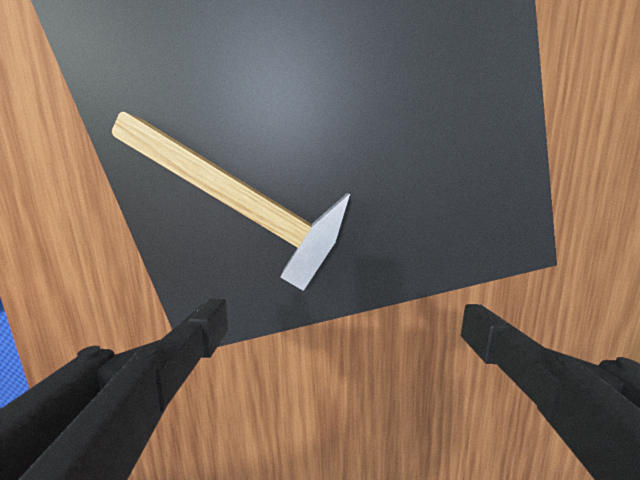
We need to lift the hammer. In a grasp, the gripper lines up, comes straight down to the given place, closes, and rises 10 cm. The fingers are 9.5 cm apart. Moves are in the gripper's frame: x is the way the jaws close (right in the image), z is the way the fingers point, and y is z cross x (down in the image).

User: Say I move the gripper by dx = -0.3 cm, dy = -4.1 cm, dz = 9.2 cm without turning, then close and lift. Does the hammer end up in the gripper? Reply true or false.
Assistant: false

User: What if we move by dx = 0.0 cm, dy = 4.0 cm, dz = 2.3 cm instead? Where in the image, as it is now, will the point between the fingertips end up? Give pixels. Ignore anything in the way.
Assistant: (337, 364)

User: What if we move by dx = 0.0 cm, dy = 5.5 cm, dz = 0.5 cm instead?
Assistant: (339, 419)

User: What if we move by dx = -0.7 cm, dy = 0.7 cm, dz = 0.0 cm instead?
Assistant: (327, 333)

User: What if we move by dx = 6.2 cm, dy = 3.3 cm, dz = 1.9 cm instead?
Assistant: (462, 361)
